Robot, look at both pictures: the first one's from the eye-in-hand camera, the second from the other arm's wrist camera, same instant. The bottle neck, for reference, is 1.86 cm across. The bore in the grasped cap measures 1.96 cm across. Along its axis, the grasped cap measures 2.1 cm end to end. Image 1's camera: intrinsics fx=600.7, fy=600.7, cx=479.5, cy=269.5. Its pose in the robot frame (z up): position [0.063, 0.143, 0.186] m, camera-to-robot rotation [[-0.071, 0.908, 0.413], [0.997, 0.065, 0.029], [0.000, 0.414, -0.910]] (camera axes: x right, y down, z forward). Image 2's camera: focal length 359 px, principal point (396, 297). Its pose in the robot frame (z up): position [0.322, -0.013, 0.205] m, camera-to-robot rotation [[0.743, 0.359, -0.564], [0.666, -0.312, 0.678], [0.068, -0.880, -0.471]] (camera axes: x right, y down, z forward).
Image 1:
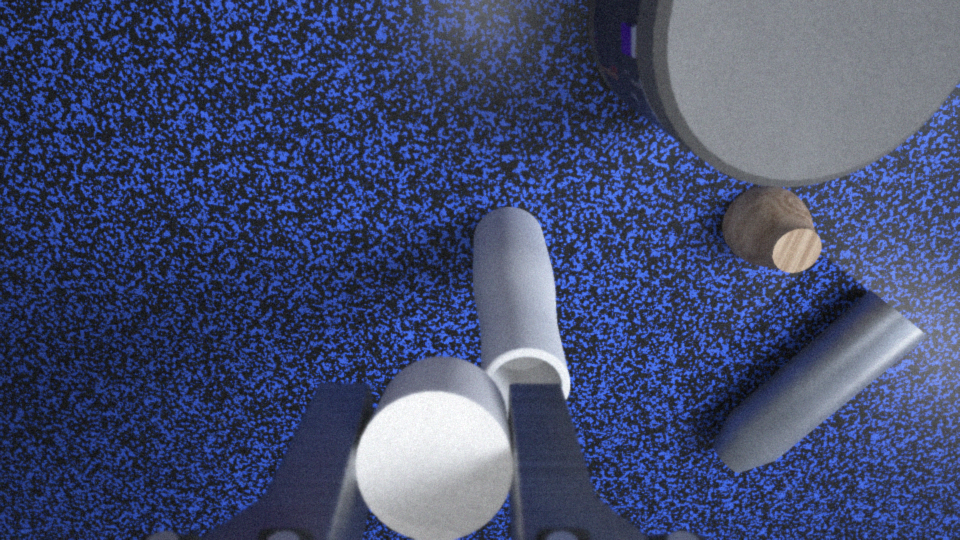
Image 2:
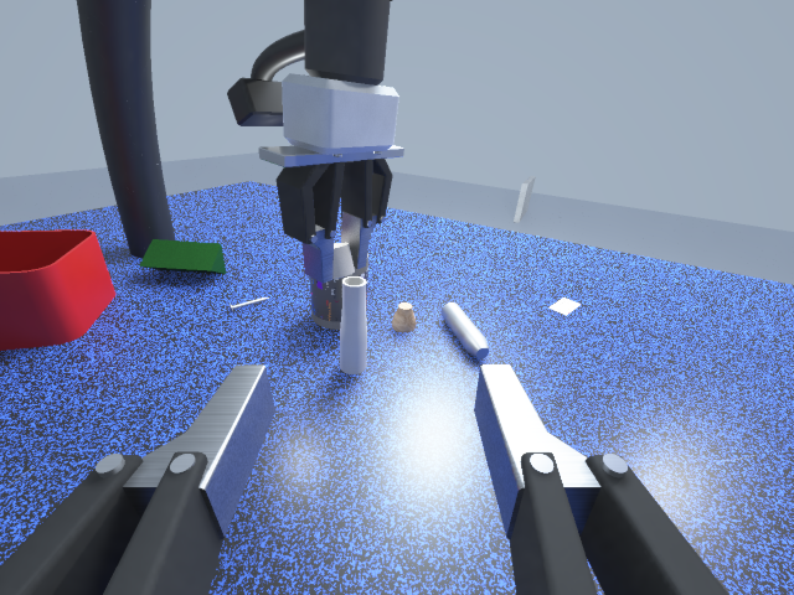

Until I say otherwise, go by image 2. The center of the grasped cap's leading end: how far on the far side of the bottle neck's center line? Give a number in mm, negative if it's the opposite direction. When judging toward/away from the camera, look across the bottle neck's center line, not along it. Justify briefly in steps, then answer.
Image 2: leading end at (338, 274), bottle neck at (354, 281)
Image 1: leading end at (442, 418), bottle neck at (525, 387)
Let g be the gap along the axis, d the offset away from image 2's camera, and s the offset to the right in image 2
s ≈ -12.0 mm
In image 2 it looks 4.4 mm out along the axis: 0.9 g + 0.44 d + 0.01 s = 4.4
In image 1 it looks -16.4 mm across the axis (right is positive): 0.79 d + 0.61 s = -16.4
Solving: g = 10.6 mm, d = -11.5 mm
Answer: -11.5
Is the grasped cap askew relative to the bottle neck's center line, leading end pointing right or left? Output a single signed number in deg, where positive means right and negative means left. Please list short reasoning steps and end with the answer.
Leading end at (338, 274)
10 mm back along its center line: (335, 261)
If it were straight, that would be at (338, 262)
The difference has a component of 3.0 px left
At about 1.41 px/mm, that's 3.0 / 1.41 = 2.1 mm
Its back end leans asin(2.1 / 10) = 12° that way, so its leading end points right
Answer: 12
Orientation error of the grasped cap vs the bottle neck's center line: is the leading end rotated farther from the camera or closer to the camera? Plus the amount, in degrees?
Closer, 12°
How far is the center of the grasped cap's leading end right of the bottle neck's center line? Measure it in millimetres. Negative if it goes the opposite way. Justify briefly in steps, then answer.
Leading end at (338, 274), bottle neck at (354, 281)
Gap along the axis ≈ 10.6 mm
Pushed straight on, it lands at (338, 287)
Its miss has a component of 15.9 px left
Scale that way ≈ 1.33 px/mm
Offset = 15.9 / 1.33 = 12.0 mm
Answer: -12.0
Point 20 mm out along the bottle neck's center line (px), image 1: (533, 454)
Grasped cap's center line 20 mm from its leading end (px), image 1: (434, 465)
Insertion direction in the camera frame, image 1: [0.00, -0.41, 0.91]
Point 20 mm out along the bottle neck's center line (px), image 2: (354, 257)
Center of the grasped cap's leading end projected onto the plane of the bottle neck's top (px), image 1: (445, 385)
